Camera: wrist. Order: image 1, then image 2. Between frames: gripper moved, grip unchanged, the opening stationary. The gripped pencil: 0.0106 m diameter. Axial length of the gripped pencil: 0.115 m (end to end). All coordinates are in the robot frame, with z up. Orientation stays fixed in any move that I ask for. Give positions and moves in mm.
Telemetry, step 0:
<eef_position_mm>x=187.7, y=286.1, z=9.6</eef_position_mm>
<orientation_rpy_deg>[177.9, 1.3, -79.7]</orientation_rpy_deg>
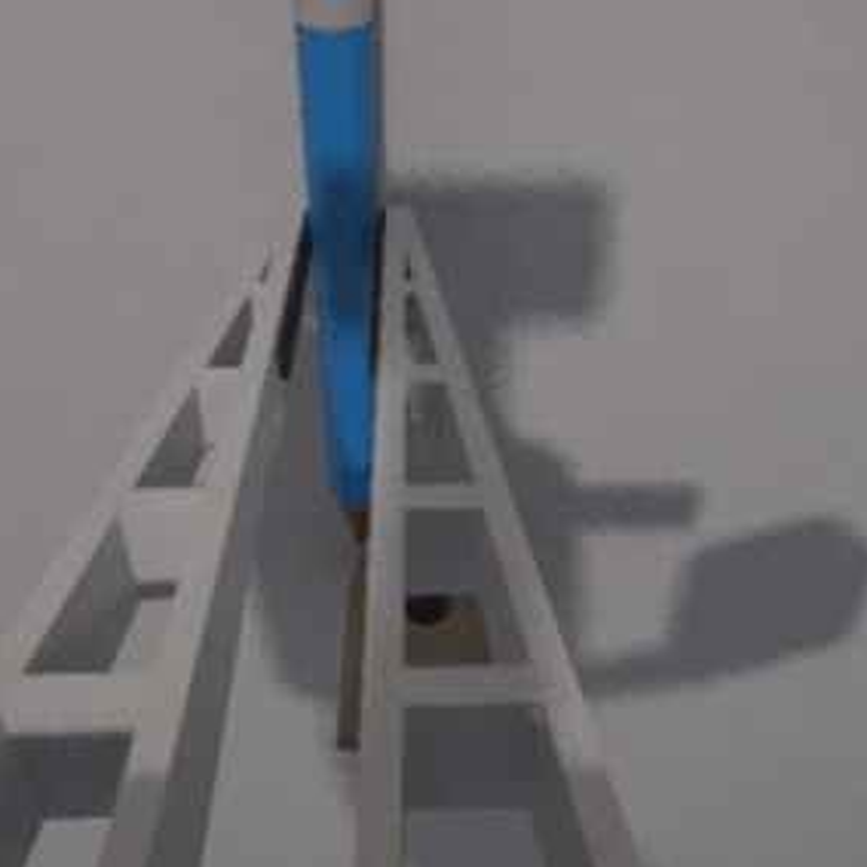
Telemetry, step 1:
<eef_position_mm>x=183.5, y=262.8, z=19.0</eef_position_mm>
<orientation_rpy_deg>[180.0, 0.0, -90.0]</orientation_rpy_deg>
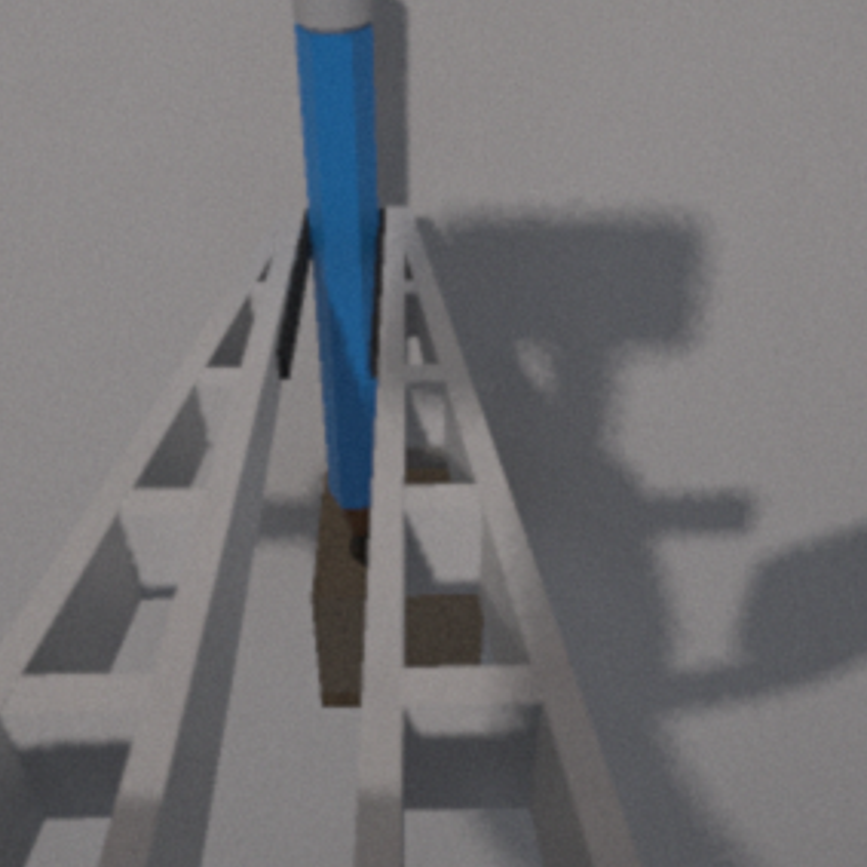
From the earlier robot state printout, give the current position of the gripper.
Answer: x=183.5, y=262.8, z=19.0
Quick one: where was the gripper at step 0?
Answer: x=187.7, y=286.1, z=9.6
